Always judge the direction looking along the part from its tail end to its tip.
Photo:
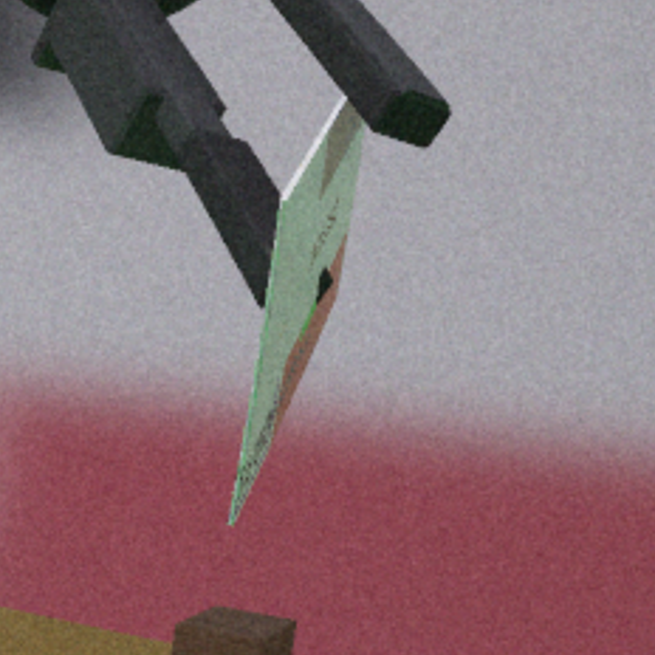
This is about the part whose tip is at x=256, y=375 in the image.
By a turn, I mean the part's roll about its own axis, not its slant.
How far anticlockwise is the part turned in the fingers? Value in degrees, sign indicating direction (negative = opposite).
-24
